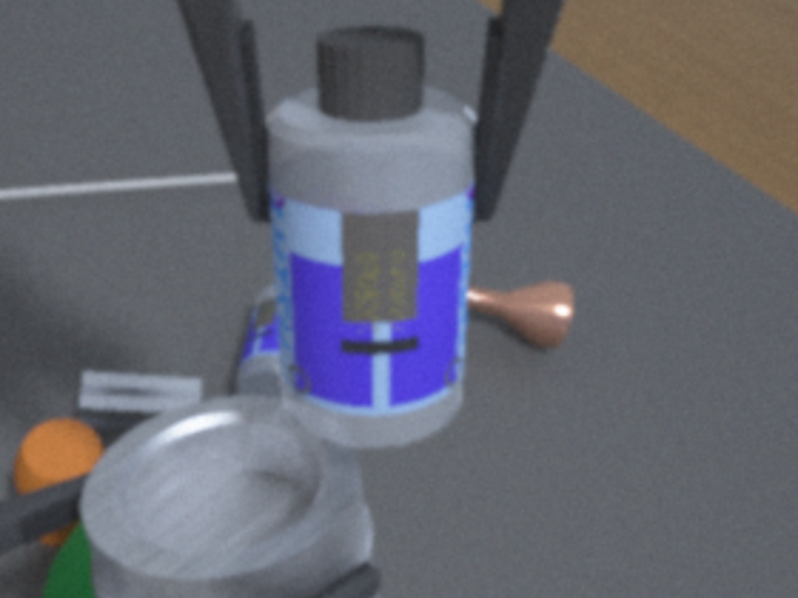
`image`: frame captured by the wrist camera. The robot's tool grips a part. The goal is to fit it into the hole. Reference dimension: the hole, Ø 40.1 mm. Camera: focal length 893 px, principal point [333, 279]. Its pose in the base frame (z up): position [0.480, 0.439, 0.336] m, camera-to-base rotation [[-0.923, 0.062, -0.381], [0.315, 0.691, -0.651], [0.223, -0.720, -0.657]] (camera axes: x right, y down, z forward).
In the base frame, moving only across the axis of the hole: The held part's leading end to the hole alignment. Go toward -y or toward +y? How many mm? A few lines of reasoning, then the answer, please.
Move to the right ≈ -31.8 mm, along [-0.95, 0.19, 0.27]
Move away from the viewer ≈ -5.5 mm, along [-0.27, -0.92, -0.29]
y: -31.8 × 0.19 + -5.5 × -0.92 = -1.0 mm
Answer: 1.0 mm -y
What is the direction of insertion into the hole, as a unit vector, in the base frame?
[-0.19, 0.34, -0.92]
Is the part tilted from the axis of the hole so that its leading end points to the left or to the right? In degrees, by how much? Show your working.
Leading end at [371, 399]
50 mm back along its center line: [370, 168]
If it were straight, that would be at [355, 168]
The difference has a component of 15.4 px to the right
At about 5.56 px/mm, that's 15.4 / 5.56 = 2.8 mm
Its tail end leans asin(2.8 / 50) = 3° that way, so its leading end points to the left
Answer: 3° left
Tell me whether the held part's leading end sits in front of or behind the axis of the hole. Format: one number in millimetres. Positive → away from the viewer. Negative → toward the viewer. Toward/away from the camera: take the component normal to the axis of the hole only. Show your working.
Leading end at [371, 399], hole at [222, 475]
Gap along the axis ≈ 9.9 mm
Pushed straight in, it lands at [374, 438]
Its miss has a component of 16.6 px away from the viewer
Scale that way ≈ 3.04 px/mm
Offset = 16.6 / 3.04 = 5.5 mm
Answer: 5.5
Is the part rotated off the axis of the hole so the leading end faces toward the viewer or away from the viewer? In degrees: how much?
0°
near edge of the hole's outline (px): [221, 545]
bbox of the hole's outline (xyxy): [121, 416, 320, 546]
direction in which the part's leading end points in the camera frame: [0.02, 0.89, 0.46]
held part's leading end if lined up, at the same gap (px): [215, 435]
